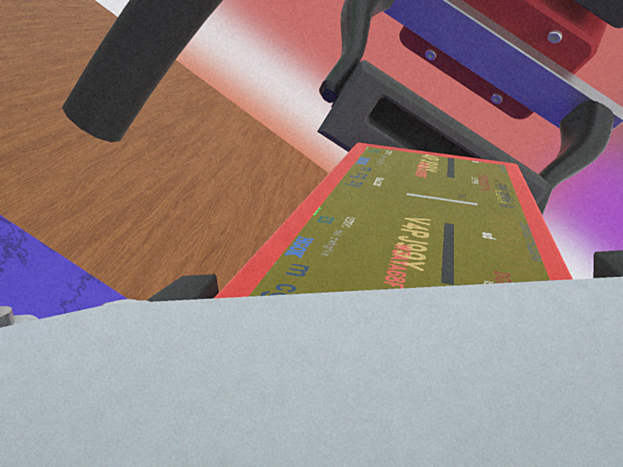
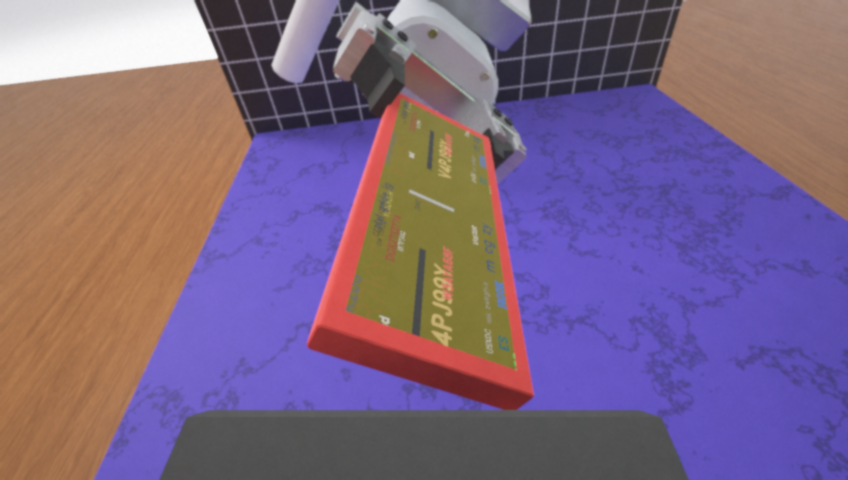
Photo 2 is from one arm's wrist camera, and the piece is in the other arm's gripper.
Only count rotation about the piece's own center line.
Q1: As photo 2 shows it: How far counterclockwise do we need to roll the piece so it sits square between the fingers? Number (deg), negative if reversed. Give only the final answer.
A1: -12

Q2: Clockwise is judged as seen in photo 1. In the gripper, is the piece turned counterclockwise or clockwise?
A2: clockwise
